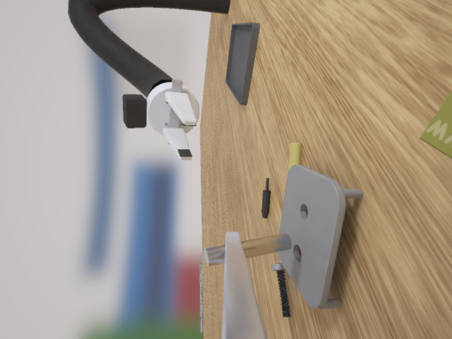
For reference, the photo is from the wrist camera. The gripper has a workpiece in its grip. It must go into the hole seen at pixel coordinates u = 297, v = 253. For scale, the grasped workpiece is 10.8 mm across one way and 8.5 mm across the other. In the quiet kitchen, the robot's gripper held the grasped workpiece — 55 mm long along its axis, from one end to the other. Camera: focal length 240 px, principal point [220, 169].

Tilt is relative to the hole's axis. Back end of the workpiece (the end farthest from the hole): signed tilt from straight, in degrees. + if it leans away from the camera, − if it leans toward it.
-7°
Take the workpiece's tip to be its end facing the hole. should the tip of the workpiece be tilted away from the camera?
no
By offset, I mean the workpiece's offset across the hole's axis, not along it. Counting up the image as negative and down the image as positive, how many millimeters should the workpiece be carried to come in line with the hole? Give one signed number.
+7.9 mm
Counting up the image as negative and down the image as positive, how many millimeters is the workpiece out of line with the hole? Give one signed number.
-7.9 mm
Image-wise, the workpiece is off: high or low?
High
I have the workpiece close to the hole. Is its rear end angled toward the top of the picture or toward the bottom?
Bottom
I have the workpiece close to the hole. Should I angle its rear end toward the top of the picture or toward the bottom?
Top
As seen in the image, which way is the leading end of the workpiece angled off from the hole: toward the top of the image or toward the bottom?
top
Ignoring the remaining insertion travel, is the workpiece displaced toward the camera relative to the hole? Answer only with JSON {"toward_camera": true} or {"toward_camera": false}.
{"toward_camera": true}
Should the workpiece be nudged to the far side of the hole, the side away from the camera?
Yes
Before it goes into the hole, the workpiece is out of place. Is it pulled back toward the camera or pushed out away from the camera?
Pulled back
